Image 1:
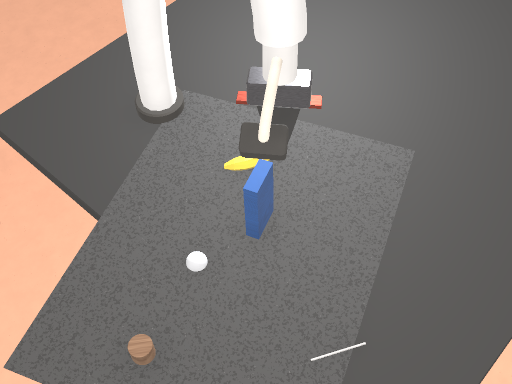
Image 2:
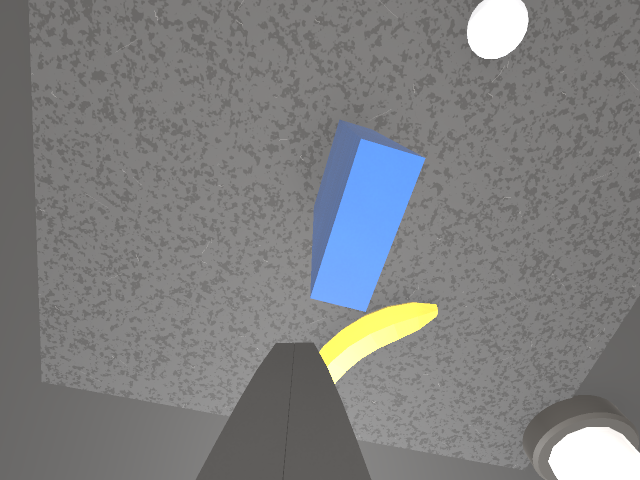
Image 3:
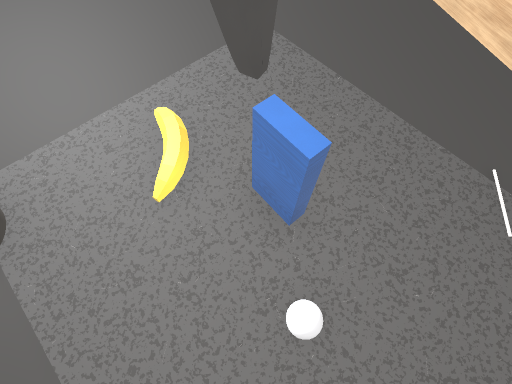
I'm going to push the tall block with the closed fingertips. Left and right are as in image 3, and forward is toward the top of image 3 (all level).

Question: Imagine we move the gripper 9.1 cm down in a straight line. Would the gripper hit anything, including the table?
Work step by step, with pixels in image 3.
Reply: Path of the gripper's tip: (253, 72) to (252, 143)
Height above the table: 12.8 cm to 3.7 cm
Nothing is in the way.
Answer: No.
